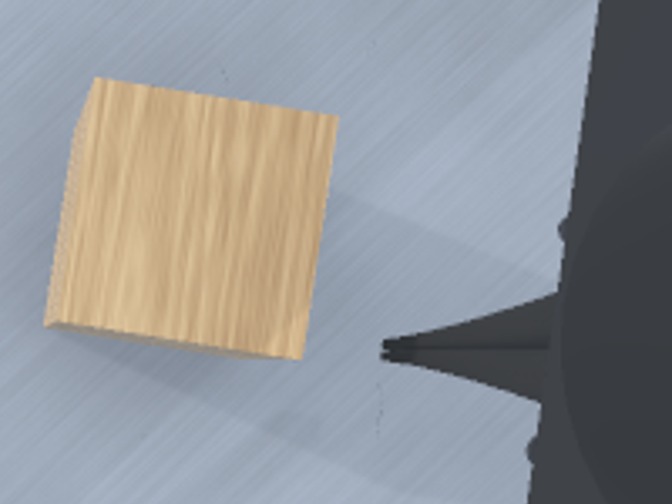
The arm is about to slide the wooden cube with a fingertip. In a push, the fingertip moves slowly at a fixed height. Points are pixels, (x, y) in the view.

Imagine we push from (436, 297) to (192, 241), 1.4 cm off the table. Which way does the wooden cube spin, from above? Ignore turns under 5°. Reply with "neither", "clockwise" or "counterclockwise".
neither
